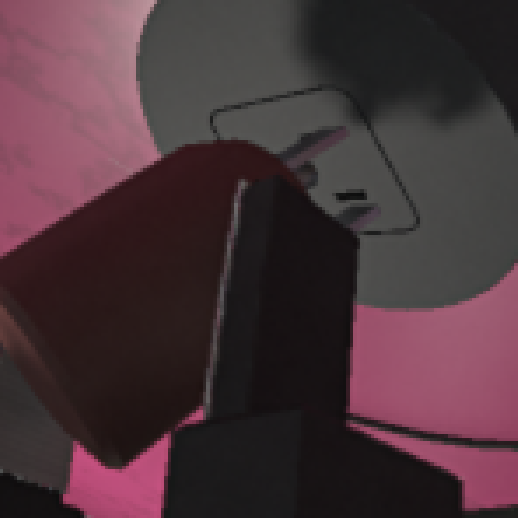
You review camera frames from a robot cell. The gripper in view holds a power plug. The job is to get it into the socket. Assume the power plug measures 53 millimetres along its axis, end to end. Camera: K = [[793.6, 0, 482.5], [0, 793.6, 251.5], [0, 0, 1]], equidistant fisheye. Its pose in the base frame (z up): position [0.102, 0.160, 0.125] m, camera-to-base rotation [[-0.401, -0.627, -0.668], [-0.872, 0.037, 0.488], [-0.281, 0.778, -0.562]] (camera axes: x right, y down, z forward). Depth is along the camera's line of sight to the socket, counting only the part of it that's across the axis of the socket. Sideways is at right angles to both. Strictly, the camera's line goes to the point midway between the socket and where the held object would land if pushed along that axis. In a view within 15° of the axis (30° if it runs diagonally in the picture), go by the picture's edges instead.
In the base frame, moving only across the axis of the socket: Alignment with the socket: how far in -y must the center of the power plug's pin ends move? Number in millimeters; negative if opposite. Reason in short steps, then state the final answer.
Move right ≈ -2.8 mm, along [-0.83, -0.56, 0.10]
Move away from the camera ≈ 14.3 mm, along [-0.55, 0.83, 0.07]
y: -2.8 × -0.56 + 14.3 × 0.83 = 13.4 mm
So: -13.4
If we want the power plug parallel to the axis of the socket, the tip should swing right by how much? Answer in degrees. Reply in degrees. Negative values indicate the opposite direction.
-19
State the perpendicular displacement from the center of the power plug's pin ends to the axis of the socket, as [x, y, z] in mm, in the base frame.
[-5.6, 13.4, 0.7]
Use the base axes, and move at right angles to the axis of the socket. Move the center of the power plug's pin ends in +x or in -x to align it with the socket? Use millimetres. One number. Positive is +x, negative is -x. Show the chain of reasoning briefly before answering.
Move right ≈ -2.8 mm, along [-0.83, -0.56, 0.10]
Move away from the camera ≈ 14.3 mm, along [-0.55, 0.83, 0.07]
x: -2.8 × -0.83 + 14.3 × -0.55 = -5.5 mm
So: -5.5
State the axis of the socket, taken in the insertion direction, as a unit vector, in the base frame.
[-0.12, 0.00, -0.99]
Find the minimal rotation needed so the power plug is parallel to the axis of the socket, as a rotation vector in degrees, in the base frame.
[16, -12, -2]
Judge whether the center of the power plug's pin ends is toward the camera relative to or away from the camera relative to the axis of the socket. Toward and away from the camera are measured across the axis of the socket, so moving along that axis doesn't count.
toward
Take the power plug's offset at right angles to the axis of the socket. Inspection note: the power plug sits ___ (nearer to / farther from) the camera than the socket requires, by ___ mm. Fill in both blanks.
Nearer to, 14.3 mm
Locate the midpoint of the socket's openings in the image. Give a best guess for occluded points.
(311,170)
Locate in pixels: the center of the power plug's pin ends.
(332,170)
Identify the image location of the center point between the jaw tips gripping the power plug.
(156,260)
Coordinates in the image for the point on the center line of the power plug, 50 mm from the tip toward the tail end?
(51,360)
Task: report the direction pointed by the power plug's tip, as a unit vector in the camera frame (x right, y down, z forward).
[0.62, -0.52, 0.59]
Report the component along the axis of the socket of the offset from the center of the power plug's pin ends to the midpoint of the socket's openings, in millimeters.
9.0 mm
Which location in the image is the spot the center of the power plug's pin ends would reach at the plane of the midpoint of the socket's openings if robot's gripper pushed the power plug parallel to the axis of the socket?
(358,134)
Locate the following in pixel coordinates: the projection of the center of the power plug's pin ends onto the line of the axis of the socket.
(286,204)
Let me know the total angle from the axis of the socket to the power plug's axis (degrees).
20°
